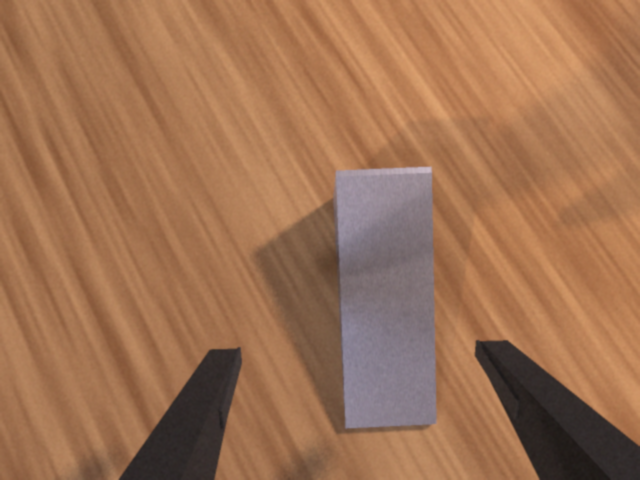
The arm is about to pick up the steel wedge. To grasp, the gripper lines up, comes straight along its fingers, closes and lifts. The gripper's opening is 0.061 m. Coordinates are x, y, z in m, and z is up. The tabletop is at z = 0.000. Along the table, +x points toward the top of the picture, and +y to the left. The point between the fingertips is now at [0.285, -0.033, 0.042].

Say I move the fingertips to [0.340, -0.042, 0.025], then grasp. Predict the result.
It's held firmly, and lifts cleanly.

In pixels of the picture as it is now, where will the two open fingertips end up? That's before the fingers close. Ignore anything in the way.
[286, 177] and [473, 172]
